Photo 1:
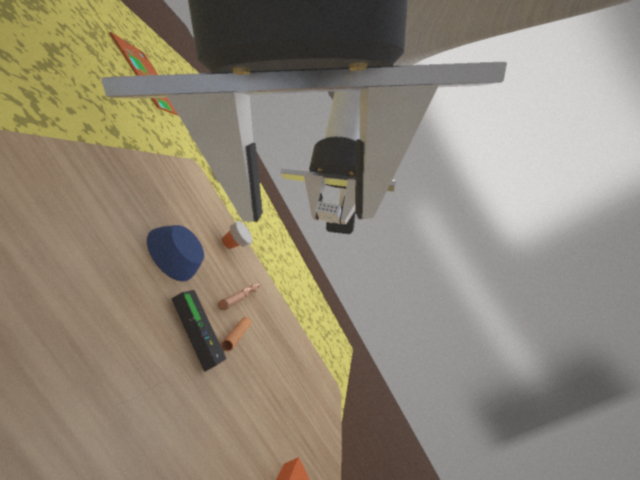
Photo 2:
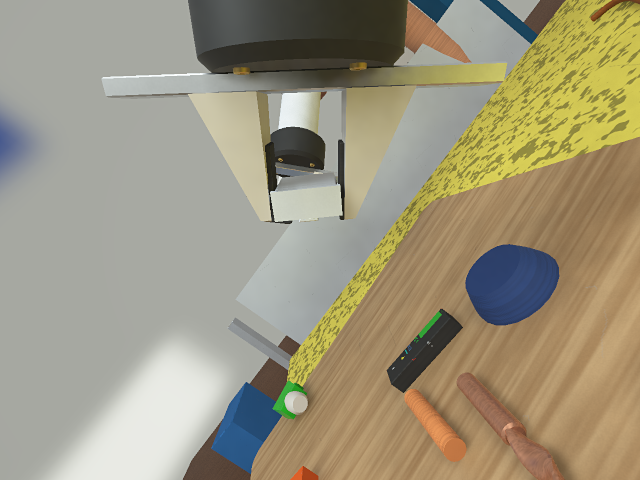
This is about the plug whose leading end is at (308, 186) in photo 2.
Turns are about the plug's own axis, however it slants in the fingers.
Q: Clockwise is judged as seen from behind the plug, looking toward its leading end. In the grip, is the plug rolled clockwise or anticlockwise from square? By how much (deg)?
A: anticlockwise, 4°

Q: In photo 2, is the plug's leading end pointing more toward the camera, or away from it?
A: away

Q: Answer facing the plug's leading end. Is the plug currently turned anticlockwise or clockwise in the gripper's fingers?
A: clockwise

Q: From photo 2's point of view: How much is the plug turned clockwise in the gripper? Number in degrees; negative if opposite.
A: -4

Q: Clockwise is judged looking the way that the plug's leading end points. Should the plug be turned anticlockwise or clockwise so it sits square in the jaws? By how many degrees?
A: clockwise, 4°
